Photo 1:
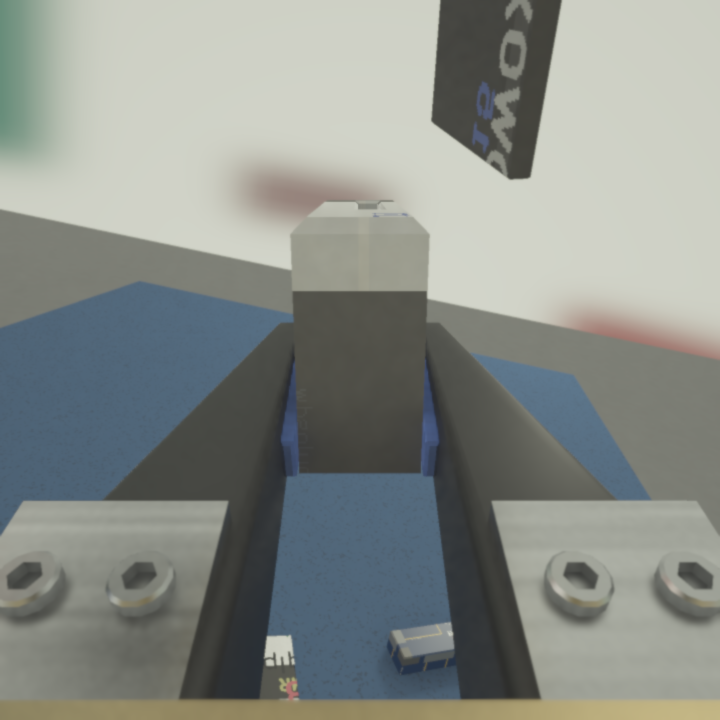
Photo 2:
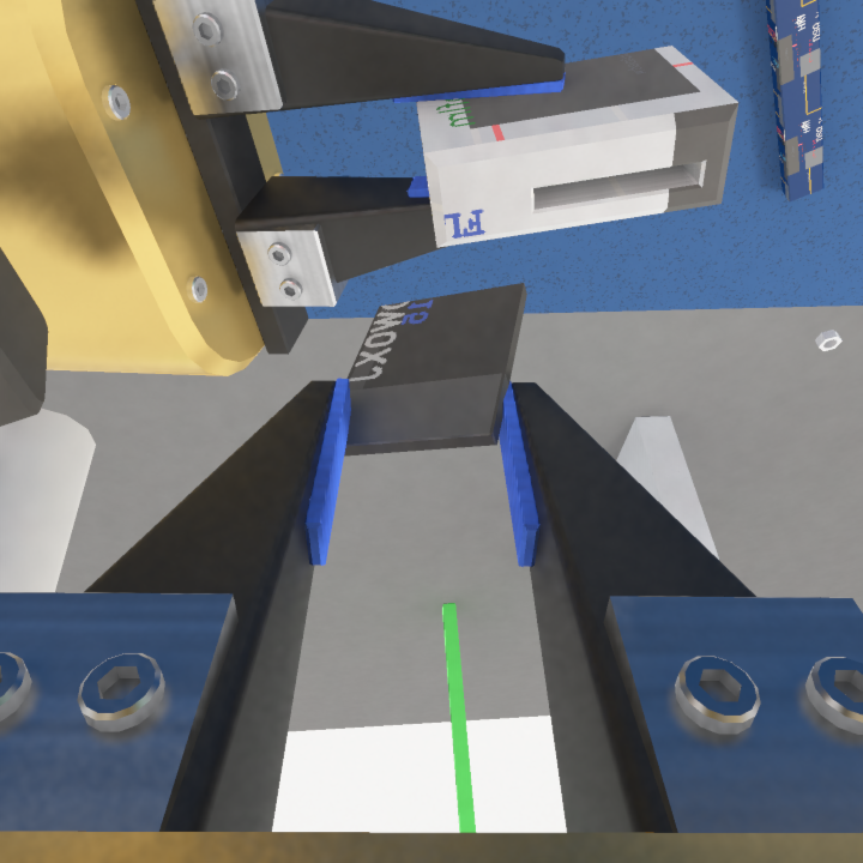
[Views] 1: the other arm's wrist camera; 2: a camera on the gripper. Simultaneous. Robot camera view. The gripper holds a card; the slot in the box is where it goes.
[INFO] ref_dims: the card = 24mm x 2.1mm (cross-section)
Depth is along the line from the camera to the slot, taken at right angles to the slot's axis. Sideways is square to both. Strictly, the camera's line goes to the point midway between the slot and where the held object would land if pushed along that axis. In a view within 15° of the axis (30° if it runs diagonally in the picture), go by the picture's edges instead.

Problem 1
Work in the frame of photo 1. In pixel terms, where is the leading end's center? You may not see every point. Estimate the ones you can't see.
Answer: (472, 146)
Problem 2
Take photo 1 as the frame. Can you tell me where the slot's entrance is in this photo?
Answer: (368, 204)
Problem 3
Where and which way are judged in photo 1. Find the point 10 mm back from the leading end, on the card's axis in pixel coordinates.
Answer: (485, 39)
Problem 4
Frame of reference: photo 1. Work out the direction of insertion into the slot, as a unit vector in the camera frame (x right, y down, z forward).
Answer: [0.00, 0.95, 0.31]
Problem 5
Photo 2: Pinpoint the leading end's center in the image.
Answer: (450, 299)
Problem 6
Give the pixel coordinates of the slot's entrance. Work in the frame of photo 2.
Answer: (617, 187)
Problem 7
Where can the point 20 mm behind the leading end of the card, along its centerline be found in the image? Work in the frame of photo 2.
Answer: (423, 383)
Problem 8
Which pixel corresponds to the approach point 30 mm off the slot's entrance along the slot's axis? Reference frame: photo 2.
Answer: (683, 294)
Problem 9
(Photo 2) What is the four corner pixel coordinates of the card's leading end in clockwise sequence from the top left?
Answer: (379, 305), (524, 281), (527, 293), (384, 316)
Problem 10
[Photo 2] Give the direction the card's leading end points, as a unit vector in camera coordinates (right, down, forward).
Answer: [0.21, -0.71, 0.68]
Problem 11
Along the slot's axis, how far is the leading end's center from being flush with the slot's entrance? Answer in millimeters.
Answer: 7.3 mm
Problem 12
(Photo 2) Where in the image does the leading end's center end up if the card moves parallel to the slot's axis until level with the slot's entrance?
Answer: (447, 275)
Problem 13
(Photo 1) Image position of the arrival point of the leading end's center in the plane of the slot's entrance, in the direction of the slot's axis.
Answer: (468, 217)
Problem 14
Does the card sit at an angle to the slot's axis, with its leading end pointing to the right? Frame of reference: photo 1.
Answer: No
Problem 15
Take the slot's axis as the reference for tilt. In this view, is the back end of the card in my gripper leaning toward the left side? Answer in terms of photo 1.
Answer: No
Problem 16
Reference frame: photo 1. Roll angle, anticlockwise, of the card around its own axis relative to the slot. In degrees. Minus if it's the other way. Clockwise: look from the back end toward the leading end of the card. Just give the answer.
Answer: +11
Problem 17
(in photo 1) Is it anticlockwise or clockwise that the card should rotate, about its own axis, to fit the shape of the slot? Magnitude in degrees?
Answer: 11° clockwise
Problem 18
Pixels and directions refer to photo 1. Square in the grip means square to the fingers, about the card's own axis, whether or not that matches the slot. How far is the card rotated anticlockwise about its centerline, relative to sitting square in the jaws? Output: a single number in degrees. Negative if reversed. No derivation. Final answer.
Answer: +19
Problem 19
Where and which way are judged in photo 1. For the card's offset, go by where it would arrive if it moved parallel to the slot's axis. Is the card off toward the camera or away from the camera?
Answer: toward the camera
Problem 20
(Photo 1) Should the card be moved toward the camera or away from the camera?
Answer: away from the camera
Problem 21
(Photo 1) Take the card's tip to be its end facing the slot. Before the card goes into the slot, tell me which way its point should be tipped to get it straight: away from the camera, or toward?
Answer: Toward
